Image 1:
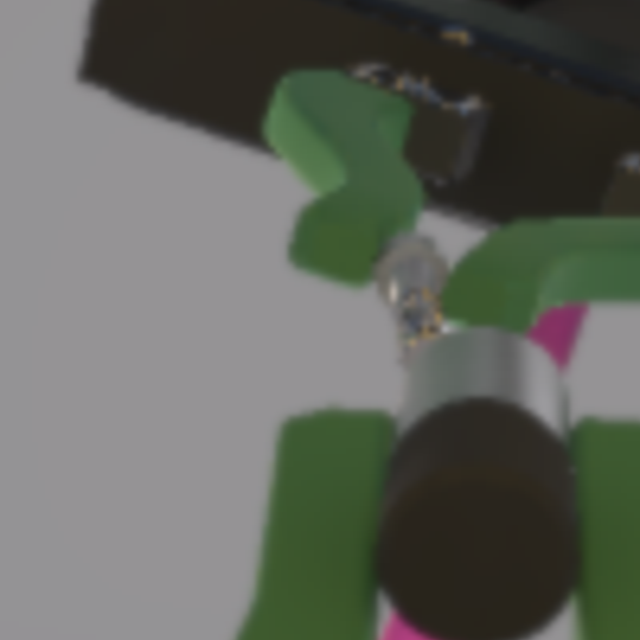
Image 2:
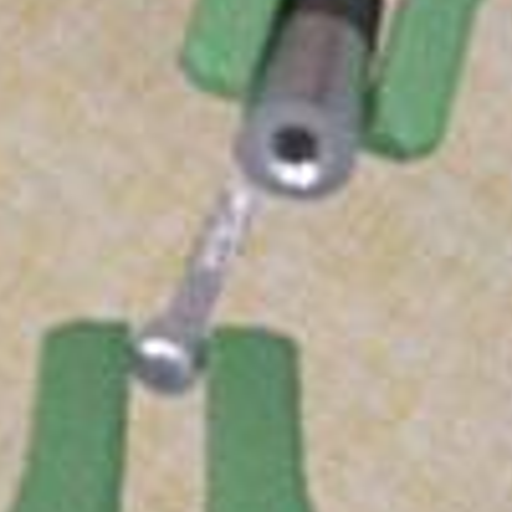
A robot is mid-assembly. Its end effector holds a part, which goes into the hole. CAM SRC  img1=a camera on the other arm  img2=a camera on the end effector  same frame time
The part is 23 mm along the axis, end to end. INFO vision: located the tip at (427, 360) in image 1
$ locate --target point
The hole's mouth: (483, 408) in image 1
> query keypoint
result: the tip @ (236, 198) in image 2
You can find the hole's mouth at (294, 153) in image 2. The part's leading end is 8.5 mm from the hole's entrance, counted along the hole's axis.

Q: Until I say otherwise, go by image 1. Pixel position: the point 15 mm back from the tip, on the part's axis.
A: (415, 296)
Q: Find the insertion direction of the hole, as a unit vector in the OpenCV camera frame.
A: [-0.03, 0.33, -0.94]
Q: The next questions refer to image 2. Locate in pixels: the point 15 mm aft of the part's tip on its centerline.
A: (189, 307)
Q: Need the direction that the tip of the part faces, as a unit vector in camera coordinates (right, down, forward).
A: [0.33, -0.65, 0.68]
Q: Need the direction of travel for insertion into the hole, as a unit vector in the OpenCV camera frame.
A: [0.22, -0.67, 0.71]
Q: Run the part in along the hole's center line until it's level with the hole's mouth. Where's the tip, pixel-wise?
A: (251, 142)
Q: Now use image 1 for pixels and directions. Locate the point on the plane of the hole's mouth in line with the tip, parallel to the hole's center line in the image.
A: (422, 398)
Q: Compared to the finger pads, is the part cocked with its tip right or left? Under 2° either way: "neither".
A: right
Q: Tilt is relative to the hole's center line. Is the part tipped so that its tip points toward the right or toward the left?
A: Its tip points toward the right.
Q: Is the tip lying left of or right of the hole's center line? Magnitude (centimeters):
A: 0.4 cm left
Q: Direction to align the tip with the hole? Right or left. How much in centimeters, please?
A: 0.4 cm right
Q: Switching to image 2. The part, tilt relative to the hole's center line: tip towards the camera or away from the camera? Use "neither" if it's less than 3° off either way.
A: neither
